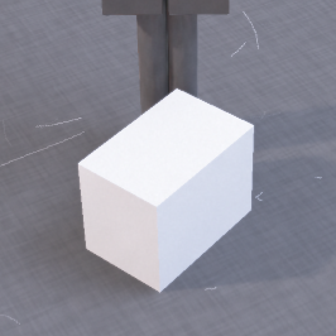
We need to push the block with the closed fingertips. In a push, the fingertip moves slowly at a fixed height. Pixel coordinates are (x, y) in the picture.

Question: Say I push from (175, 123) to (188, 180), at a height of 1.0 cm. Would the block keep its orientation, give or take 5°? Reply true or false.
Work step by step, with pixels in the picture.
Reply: In the picture, it goes mostly down.
The center of mass is at (168, 188). Projected to the push's height, it's at (169, 208).
The push's line passes right of the center of mass.
Pushing down, right of the center of mass, turns it clockwise.
Answer: false
